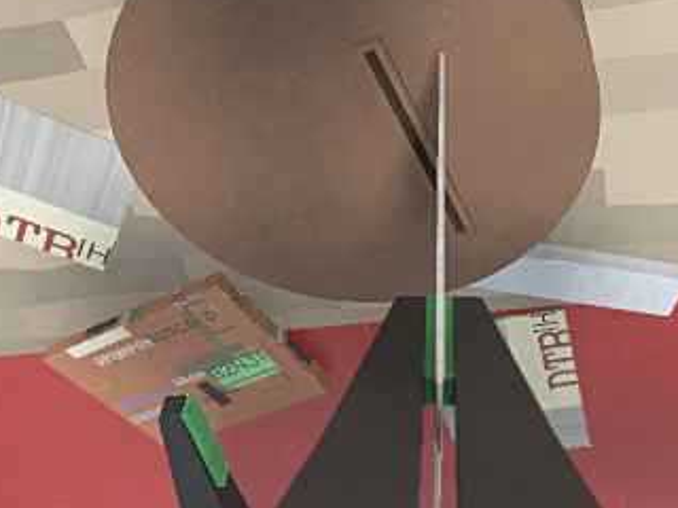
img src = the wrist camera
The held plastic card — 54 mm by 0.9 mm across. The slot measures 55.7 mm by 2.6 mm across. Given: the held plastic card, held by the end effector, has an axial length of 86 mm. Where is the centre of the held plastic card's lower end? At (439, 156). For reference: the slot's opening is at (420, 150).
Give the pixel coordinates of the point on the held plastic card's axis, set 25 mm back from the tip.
(439, 230)
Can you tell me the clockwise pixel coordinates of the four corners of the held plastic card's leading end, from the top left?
(439, 58), (443, 58), (440, 238), (436, 237)
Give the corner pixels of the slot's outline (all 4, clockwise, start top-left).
(363, 53), (374, 49), (467, 231), (457, 234)
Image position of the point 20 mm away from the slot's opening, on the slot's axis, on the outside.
(418, 207)
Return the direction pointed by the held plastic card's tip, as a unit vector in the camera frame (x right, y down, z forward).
[0.01, -0.74, 0.67]
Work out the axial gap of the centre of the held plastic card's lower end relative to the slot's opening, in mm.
1.8
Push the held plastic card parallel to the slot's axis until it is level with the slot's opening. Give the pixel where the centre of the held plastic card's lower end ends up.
(440, 151)
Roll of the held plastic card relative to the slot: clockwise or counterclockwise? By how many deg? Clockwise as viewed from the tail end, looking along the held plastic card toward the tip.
23 deg clockwise
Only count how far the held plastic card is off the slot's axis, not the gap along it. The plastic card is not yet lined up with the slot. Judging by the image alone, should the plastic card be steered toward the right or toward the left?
Toward the left
